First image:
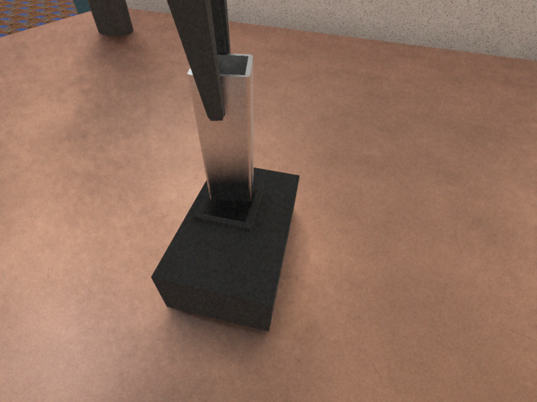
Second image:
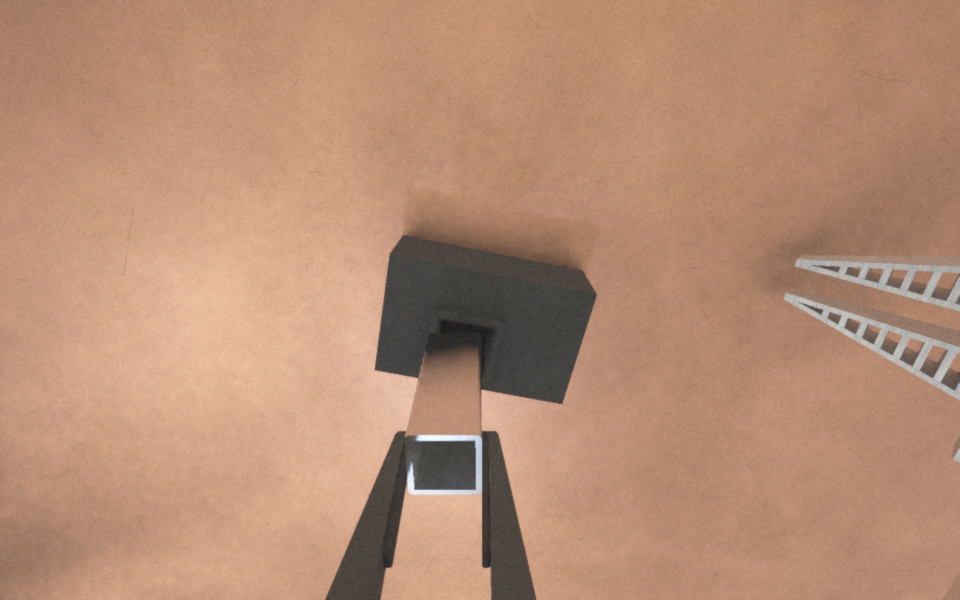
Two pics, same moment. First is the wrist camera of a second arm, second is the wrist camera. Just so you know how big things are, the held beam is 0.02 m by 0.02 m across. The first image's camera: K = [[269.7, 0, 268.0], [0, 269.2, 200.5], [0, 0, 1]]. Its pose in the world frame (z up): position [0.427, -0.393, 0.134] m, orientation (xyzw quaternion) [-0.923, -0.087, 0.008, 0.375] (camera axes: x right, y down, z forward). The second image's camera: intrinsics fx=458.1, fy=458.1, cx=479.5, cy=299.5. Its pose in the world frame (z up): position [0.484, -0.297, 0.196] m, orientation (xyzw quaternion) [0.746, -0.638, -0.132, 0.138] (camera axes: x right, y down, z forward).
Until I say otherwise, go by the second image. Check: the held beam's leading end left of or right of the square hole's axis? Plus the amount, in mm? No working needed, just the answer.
left, 2.5 mm
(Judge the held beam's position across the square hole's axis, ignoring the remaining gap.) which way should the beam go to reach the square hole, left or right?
right
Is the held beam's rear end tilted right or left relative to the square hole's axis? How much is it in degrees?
right, 1°
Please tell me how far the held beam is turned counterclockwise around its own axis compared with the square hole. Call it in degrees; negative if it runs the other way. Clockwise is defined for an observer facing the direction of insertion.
11
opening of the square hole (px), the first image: [230, 201]
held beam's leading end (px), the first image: [232, 186]
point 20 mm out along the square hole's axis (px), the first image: [228, 171]
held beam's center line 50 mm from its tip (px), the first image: [224, 87]
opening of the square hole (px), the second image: [462, 348]
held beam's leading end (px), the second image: [455, 356]
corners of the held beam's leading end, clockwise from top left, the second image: [427, 332], [481, 332], [481, 378], [430, 378]
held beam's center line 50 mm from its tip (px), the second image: [446, 444]
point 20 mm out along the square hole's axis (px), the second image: [459, 374]
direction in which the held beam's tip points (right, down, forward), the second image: [0.00, -0.39, 0.92]
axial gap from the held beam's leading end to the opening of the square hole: 8.6 mm
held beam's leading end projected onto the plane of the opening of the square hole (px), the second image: [456, 345]
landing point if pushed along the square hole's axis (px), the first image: [233, 198]
